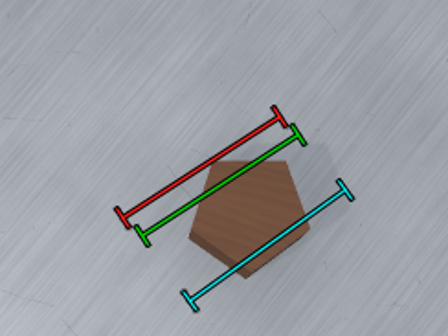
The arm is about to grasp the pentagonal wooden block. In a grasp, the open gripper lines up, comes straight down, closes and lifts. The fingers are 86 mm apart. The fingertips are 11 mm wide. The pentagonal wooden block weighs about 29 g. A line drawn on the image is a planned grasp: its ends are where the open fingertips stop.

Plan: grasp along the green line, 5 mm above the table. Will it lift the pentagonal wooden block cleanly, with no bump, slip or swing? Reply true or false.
false
